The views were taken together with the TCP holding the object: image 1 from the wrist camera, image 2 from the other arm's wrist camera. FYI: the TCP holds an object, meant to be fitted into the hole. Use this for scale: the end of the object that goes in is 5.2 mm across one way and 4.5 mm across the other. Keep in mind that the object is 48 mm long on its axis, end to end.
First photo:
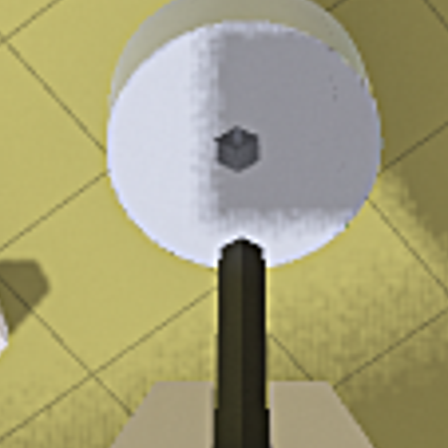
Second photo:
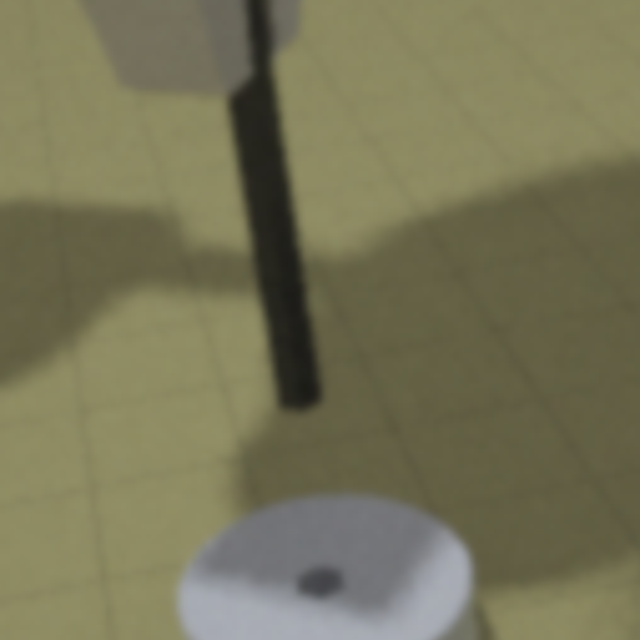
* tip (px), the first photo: (241, 257)
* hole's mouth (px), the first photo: (237, 149)
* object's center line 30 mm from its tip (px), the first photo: (241, 434)
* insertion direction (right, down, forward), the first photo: [-0.04, -0.31, 0.95]
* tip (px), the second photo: (300, 400)
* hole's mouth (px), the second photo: (320, 582)
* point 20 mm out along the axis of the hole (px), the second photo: (299, 425)
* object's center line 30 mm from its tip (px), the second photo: (255, 116)
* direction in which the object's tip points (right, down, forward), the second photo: [0.13, 0.82, 0.56]
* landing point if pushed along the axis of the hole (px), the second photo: (325, 587)
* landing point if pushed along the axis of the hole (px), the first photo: (232, 156)

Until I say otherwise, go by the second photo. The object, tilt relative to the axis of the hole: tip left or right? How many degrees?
right, 1.4°

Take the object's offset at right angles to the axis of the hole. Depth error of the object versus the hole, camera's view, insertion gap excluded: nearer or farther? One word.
nearer

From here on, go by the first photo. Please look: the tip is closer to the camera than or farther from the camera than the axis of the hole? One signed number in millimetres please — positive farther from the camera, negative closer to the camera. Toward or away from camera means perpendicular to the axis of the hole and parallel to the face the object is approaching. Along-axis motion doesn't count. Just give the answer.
0.8

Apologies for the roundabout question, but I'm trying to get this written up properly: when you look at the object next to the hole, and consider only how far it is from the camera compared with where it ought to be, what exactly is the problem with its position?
It's too far from the camera
